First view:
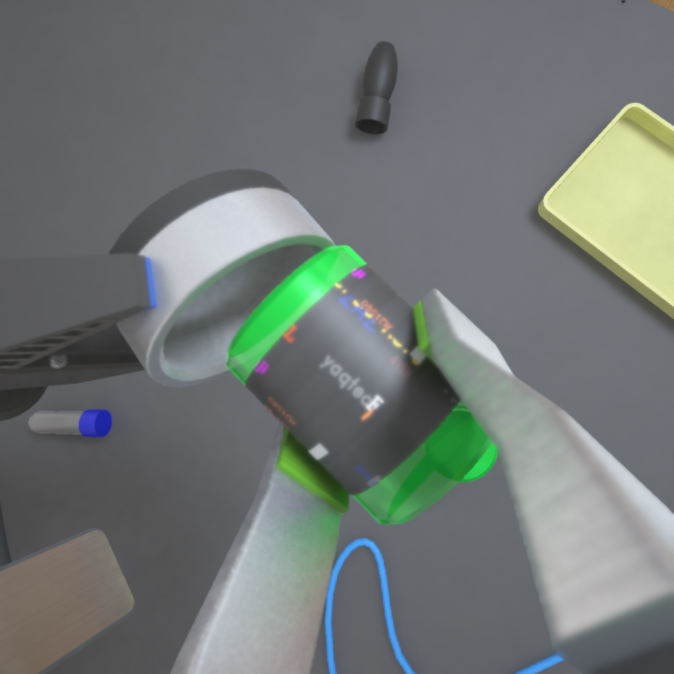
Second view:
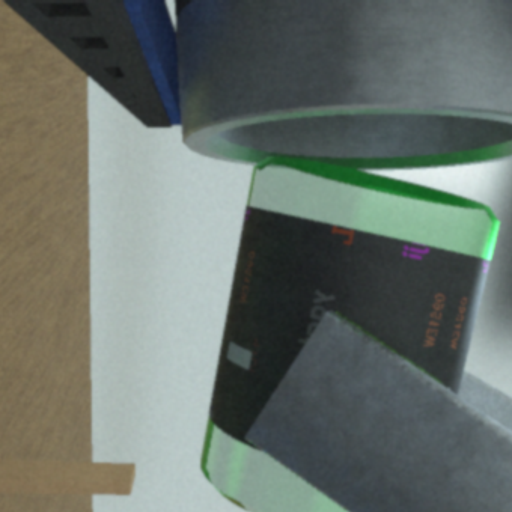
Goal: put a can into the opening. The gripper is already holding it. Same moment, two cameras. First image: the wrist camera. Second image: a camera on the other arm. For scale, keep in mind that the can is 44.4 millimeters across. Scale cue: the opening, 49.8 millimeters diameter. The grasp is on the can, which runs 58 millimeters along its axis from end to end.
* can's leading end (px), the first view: (285, 303)
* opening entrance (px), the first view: (251, 317)
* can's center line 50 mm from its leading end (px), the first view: (421, 440)
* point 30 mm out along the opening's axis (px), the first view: (316, 402)
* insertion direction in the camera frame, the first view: [-0.61, -0.74, 0.28]
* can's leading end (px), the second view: (379, 184)
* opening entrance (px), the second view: (374, 147)
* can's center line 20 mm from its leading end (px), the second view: (356, 294)
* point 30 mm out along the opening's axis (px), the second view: (378, 331)
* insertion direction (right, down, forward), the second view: [-0.02, -0.99, -0.14]
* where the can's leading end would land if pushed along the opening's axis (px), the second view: (379, 157)
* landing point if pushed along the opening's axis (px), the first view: (274, 290)
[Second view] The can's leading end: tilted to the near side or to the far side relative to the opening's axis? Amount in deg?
near side, 1.8°
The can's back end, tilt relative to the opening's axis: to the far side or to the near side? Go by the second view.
far side
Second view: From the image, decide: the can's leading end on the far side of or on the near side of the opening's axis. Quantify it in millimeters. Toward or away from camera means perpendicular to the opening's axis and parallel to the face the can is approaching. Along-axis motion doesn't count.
far side, 10.4 mm
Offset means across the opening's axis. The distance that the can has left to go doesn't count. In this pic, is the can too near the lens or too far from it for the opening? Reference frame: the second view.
Too far
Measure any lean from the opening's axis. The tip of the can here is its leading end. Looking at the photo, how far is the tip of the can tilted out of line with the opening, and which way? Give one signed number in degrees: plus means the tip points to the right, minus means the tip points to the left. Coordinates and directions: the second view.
13.3°
